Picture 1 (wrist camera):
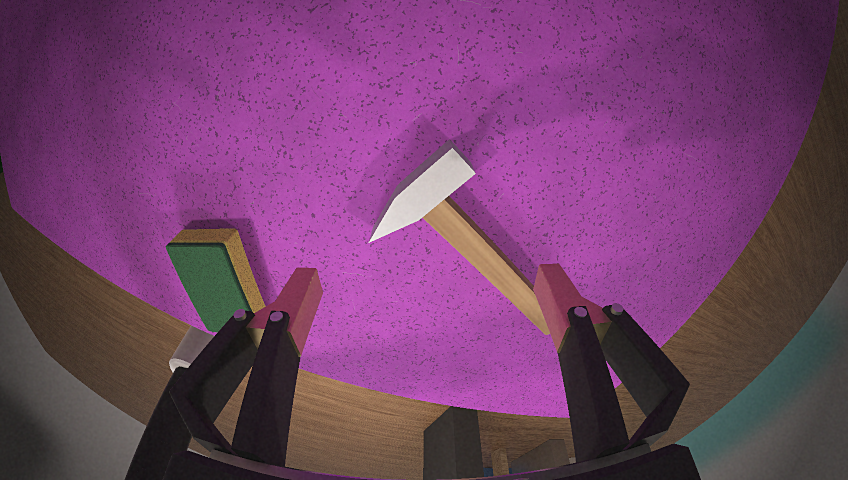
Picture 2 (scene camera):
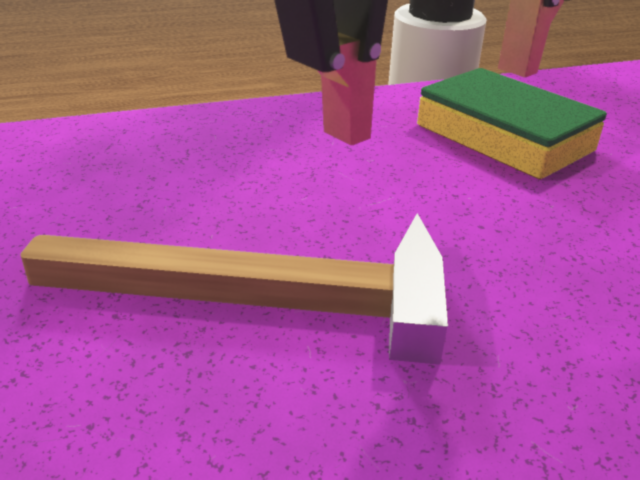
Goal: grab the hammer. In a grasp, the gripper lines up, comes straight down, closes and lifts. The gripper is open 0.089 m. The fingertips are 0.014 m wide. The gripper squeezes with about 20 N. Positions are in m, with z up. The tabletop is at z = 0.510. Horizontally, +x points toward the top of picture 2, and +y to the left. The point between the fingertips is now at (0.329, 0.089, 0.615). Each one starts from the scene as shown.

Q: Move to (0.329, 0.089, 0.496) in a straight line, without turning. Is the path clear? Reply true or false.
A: false

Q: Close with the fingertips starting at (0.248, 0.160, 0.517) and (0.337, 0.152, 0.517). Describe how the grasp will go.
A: A finger hits the hammer on the way in.

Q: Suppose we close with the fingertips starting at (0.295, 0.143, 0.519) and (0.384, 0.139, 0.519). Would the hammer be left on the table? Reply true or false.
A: false

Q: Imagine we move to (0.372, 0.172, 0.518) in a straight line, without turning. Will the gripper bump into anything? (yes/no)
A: yes

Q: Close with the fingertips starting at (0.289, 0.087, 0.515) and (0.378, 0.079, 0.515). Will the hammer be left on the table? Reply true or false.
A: true

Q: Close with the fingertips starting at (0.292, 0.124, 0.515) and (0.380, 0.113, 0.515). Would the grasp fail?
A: No
